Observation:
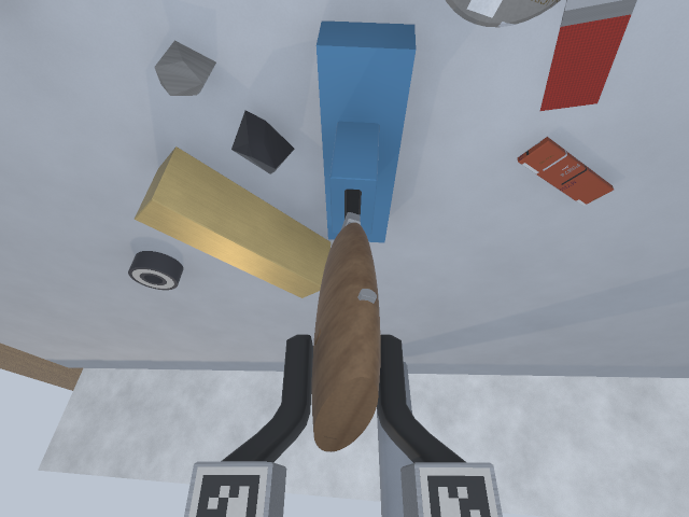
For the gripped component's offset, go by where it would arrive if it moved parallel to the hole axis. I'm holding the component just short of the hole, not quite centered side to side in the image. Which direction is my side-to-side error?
Leftward.

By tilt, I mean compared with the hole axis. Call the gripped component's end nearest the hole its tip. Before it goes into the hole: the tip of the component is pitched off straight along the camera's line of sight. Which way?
Away from the lens

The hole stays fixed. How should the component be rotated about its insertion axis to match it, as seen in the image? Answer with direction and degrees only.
counterclockwise 17 degrees

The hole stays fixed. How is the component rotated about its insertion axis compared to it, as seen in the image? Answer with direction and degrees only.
clockwise 17 degrees

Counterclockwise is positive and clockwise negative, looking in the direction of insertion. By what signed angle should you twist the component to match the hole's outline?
+17°

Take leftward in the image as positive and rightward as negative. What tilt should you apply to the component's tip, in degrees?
-3°

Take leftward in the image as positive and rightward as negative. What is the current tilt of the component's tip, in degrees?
3°

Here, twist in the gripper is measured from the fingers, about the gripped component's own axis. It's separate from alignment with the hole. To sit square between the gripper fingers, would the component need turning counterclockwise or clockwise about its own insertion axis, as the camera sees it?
Counterclockwise

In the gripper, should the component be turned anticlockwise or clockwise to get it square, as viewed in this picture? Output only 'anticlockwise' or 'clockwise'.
anticlockwise

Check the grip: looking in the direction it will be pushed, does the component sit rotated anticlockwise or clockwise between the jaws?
It sits rotated clockwise between the jaws.
